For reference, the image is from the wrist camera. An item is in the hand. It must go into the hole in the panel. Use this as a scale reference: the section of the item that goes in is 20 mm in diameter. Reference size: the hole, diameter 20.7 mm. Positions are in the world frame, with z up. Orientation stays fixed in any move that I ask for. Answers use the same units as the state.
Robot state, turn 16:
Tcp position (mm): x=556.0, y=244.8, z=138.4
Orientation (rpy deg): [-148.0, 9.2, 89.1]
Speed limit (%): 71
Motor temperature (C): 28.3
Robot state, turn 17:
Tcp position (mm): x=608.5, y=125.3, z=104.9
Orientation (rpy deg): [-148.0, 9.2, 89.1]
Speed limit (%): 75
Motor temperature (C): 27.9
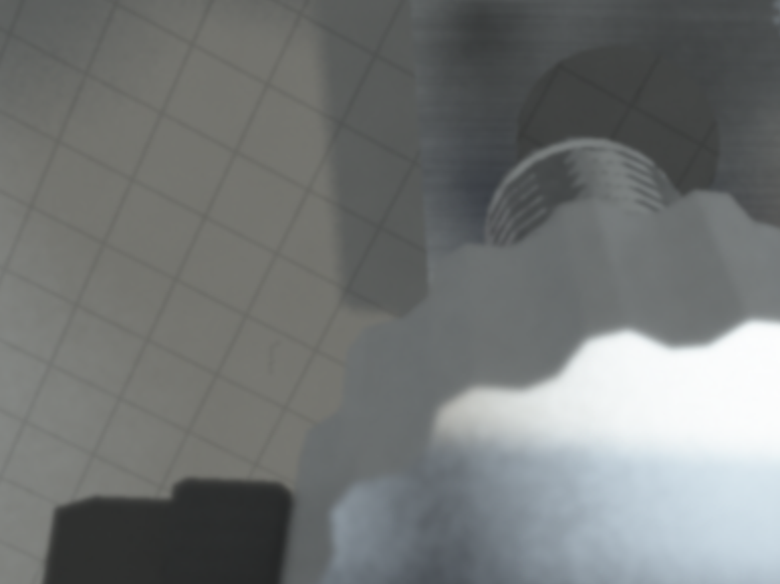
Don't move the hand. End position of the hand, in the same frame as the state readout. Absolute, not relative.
x=608.5, y=125.3, z=104.9
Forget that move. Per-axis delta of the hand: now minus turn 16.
x=52.5, y=-119.5, z=-33.5
